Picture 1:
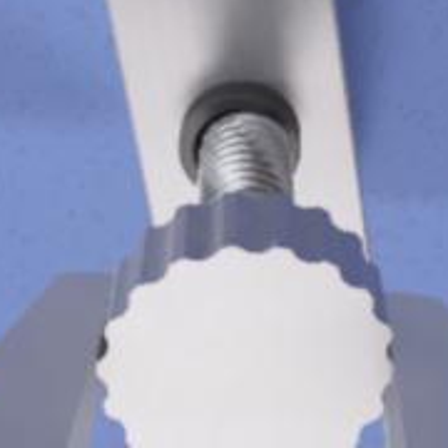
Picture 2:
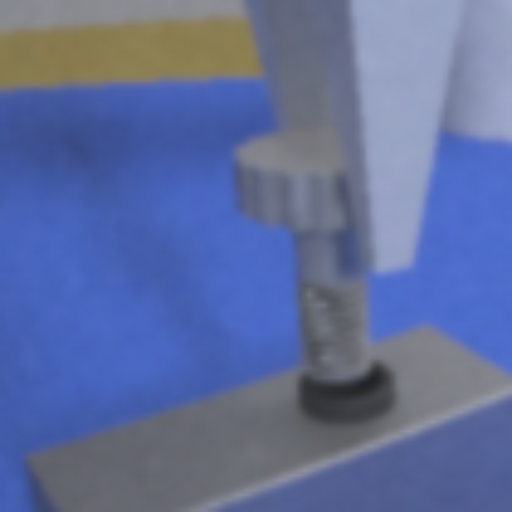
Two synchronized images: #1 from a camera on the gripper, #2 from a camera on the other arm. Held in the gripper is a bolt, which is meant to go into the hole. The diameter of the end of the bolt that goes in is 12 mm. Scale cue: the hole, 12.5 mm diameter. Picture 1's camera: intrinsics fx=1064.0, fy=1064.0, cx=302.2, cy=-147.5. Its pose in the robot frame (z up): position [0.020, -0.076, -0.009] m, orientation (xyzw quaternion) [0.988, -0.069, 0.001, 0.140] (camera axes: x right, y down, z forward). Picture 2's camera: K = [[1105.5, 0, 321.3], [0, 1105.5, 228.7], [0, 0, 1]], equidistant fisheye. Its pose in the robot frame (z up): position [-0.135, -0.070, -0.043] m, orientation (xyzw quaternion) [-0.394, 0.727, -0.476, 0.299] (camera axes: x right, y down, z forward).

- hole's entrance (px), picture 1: (239, 151)
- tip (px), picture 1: (245, 150)
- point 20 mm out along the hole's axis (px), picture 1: (233, 246)
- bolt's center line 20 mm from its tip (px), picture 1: (246, 253)
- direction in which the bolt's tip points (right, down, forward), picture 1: [-0.06, -0.31, 0.95]
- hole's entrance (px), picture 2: (346, 378)
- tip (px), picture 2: (335, 366)
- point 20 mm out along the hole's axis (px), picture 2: (340, 268)
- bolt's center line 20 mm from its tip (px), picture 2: (330, 253)
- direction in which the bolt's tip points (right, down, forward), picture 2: [0.04, 0.94, 0.33]
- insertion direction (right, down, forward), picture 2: [0.06, 0.93, 0.37]
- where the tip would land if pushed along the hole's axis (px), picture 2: (335, 378)
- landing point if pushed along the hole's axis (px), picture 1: (246, 141)
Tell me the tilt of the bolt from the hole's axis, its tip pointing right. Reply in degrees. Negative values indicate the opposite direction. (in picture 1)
-2.1
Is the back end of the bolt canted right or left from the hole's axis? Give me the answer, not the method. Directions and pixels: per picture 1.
right
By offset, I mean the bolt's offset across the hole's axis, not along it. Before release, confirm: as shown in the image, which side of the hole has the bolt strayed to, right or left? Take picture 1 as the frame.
Right
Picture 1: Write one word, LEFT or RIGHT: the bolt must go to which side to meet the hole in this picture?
LEFT
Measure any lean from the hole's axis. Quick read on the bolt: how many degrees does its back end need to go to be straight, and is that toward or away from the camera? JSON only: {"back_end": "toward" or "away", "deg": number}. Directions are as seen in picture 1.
{"back_end": "toward", "deg": 1.8}
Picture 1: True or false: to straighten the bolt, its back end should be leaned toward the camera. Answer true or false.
true
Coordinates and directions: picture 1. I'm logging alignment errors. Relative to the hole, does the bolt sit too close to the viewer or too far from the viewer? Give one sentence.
It sits too close to the viewer.
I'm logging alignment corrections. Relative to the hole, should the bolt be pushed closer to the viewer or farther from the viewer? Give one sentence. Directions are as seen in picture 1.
It should be pushed farther from the viewer.
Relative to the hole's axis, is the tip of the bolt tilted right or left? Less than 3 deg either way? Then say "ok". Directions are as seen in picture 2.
ok
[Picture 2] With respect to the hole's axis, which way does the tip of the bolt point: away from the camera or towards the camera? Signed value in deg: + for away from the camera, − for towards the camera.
-2.6
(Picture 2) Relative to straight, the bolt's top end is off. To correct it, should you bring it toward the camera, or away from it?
toward
